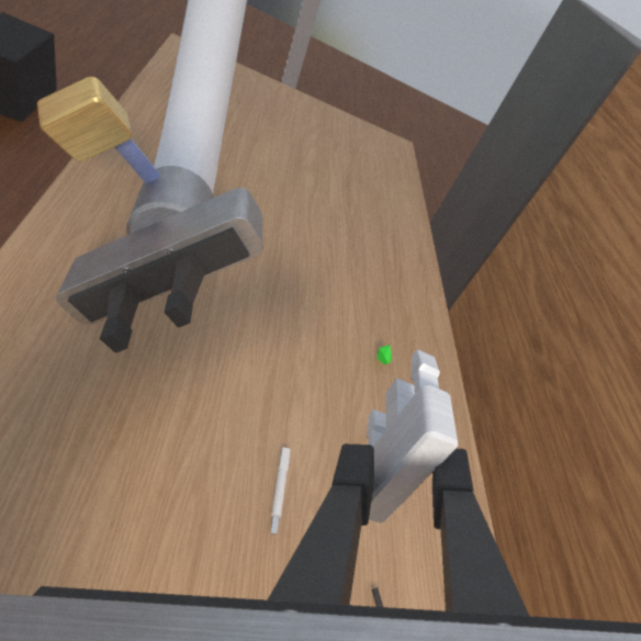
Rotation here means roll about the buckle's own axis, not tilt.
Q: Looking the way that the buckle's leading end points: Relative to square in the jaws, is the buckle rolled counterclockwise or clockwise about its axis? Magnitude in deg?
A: Clockwise, 29 deg
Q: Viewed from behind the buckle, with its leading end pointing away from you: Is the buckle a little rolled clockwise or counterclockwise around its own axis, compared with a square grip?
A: Clockwise
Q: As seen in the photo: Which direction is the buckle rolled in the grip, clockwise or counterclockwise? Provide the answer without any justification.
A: Clockwise
